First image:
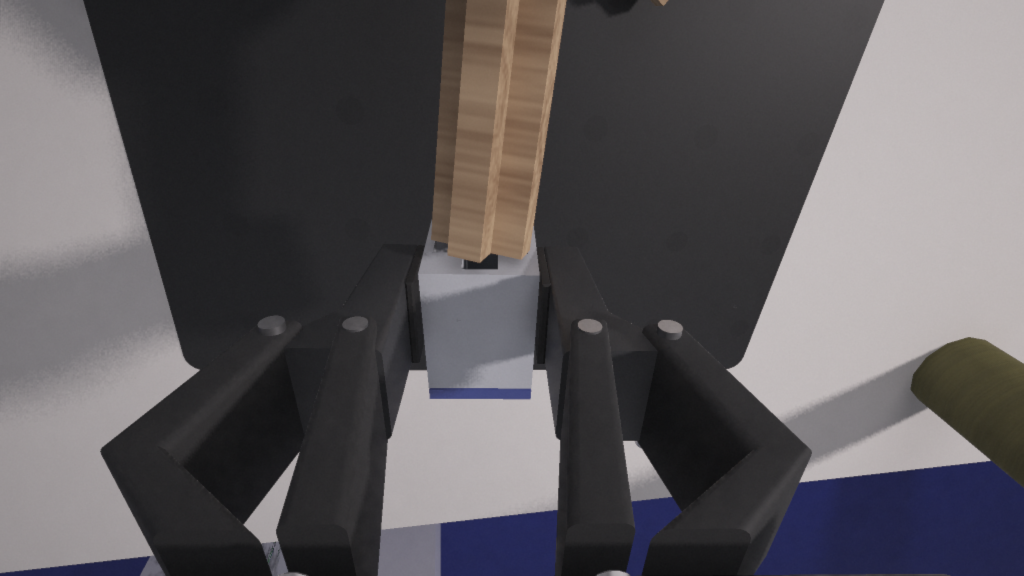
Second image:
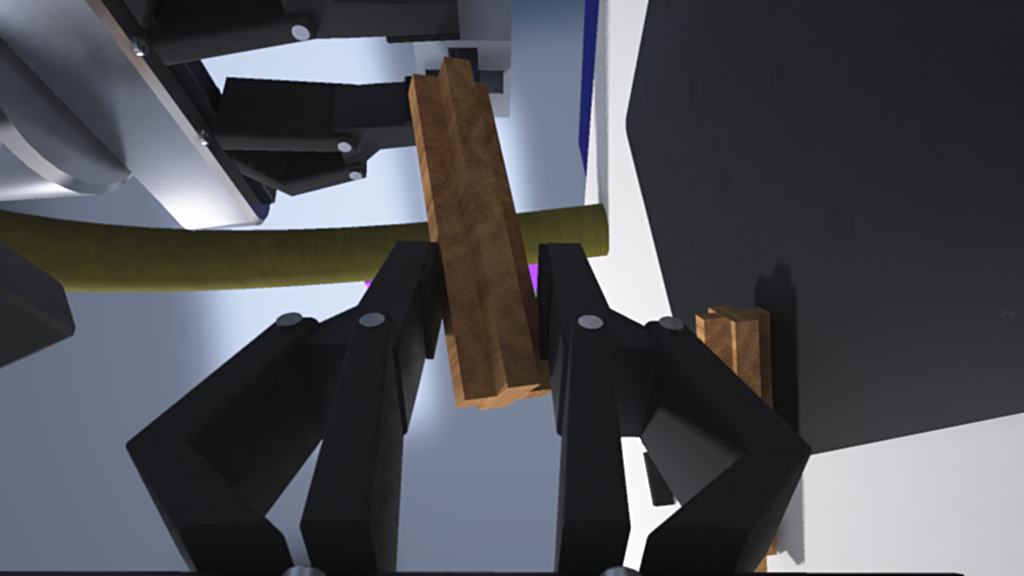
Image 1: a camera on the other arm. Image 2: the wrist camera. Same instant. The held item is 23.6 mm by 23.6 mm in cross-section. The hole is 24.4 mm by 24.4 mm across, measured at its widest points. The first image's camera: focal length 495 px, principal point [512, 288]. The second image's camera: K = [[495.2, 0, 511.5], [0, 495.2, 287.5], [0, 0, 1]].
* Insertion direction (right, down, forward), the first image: [-0.03, 0.82, 0.57]
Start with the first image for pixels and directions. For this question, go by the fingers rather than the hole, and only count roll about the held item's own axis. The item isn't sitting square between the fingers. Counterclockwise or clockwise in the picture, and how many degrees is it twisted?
Clockwise, 19°
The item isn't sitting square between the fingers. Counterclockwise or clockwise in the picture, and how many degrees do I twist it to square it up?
Counterclockwise, 19°
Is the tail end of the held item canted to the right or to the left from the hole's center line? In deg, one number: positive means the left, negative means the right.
-6
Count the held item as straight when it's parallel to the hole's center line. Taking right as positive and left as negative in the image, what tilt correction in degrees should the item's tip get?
6°
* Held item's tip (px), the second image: [447, 88]
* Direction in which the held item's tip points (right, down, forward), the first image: [-0.12, 0.91, 0.39]
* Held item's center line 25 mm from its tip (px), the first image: [491, 143]
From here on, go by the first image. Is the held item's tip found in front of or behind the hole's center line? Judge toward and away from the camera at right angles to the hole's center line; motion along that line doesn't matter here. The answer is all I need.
In front
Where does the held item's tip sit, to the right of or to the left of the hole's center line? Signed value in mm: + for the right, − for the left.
-0.1
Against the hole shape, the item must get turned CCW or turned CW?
CCW
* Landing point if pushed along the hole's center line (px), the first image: [480, 255]
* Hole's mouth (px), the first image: [481, 244]
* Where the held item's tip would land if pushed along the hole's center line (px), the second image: [448, 82]
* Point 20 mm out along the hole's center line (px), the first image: [480, 172]
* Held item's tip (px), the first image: [480, 245]
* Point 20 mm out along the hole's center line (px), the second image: [462, 127]
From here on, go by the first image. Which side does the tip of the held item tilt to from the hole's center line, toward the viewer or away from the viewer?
Toward
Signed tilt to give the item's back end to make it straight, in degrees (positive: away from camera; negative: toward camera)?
-11°
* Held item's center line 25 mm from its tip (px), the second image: [459, 152]
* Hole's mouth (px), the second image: [465, 81]
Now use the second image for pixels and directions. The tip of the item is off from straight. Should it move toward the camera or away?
away
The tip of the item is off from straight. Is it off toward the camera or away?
toward
